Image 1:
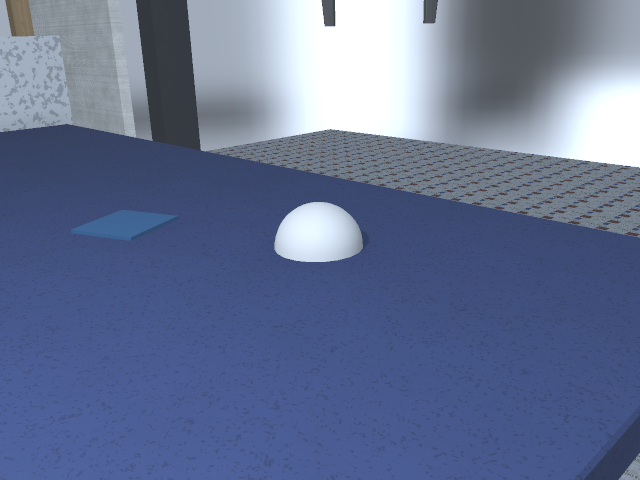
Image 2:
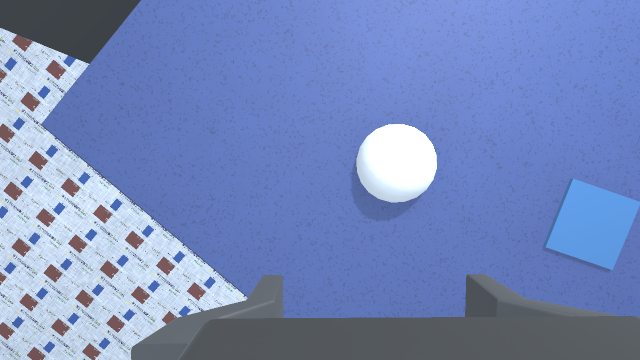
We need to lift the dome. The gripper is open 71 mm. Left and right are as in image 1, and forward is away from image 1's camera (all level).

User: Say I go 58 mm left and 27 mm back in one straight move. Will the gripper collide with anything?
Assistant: No.
